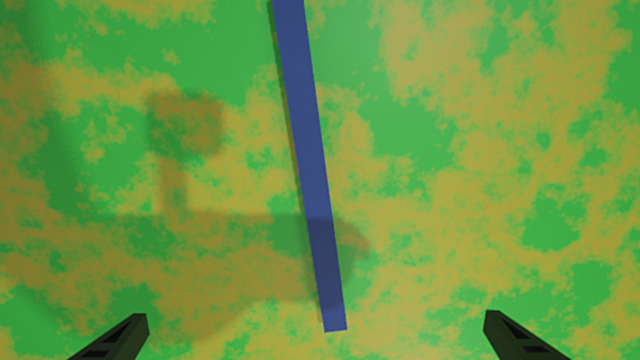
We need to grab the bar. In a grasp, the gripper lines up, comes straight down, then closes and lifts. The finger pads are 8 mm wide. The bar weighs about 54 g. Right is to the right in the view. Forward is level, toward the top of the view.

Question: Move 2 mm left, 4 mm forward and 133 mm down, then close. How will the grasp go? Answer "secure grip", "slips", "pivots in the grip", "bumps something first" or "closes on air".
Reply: secure grip
